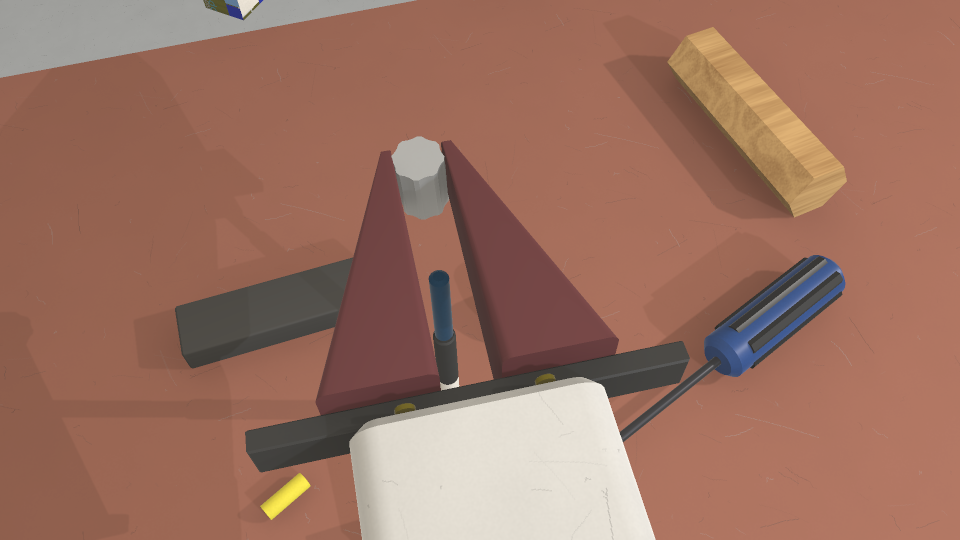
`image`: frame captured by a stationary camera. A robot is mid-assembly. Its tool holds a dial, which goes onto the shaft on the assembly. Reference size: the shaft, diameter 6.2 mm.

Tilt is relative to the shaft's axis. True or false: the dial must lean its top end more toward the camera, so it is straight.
False

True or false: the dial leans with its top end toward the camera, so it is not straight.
True

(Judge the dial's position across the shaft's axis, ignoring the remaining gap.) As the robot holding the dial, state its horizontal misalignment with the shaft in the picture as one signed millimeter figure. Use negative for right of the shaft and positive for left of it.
+2.0 mm

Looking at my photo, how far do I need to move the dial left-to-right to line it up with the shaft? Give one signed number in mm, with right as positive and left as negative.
+2.0 mm

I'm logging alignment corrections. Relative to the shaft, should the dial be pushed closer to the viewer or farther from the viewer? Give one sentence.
It should be pushed closer to the viewer.

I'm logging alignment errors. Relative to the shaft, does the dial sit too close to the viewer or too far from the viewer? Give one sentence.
It sits too far from the viewer.

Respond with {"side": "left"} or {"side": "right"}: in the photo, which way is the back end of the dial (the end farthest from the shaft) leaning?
{"side": "left"}

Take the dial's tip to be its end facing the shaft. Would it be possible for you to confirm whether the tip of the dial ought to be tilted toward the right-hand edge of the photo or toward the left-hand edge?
It ought to be tilted toward the left-hand edge.

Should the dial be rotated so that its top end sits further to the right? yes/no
yes
